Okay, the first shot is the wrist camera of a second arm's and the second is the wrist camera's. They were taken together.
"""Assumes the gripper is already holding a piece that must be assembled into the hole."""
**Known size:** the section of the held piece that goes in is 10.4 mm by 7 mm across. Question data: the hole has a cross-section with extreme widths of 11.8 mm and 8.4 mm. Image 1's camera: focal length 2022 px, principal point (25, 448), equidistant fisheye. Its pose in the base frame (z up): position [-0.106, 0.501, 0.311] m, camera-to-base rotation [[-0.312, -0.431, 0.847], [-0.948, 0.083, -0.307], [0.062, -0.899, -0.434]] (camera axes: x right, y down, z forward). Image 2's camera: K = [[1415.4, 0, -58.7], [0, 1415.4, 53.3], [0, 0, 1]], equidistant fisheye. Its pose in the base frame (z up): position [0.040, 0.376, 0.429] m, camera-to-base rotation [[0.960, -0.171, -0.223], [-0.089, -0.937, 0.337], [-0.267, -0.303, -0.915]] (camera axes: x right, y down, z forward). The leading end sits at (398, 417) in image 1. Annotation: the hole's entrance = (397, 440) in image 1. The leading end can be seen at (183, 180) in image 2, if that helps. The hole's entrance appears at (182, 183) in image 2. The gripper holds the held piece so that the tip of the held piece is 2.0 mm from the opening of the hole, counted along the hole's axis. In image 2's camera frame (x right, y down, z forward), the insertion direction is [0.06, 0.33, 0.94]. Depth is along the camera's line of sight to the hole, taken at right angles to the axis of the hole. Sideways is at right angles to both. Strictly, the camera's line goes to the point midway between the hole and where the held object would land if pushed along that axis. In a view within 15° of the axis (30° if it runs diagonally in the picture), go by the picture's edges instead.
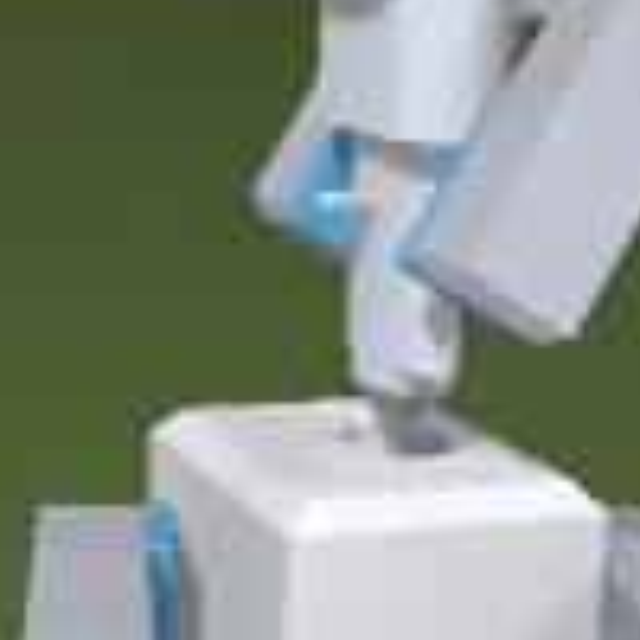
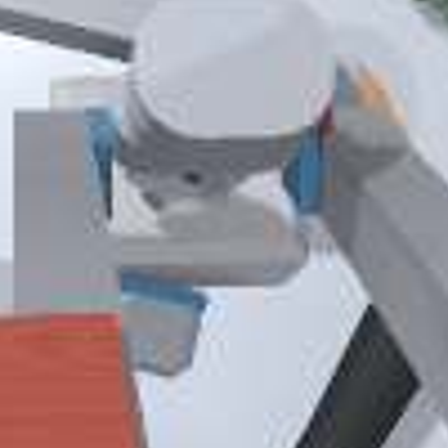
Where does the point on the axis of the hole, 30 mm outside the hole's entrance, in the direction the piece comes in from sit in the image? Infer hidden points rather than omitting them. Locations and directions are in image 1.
(408, 80)

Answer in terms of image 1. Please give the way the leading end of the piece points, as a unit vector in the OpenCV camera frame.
[-0.01, 0.97, 0.24]

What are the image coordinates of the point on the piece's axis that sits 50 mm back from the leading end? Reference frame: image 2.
(234, 64)

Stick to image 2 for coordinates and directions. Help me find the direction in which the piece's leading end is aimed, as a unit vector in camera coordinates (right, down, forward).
[0.06, 0.32, 0.95]

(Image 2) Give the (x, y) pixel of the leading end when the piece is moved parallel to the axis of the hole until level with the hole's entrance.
(182, 183)

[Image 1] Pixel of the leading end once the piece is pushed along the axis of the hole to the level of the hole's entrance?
(397, 440)

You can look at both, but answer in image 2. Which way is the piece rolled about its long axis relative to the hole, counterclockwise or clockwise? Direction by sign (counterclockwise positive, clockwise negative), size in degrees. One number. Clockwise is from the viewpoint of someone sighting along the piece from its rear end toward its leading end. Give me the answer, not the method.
0.0

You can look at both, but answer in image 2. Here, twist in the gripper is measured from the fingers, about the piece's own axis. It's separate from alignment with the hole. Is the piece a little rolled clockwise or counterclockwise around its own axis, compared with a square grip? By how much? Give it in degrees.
0.0°

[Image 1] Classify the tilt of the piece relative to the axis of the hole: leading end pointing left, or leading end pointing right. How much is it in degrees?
left, 0.6°

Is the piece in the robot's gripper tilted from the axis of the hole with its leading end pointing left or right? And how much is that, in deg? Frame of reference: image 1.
left, 0.6°
